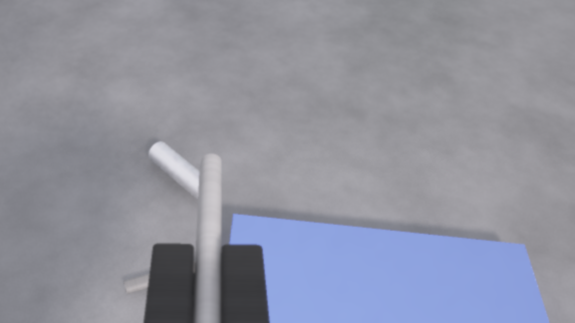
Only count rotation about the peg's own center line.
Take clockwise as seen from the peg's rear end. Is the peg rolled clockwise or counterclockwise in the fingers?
Clockwise
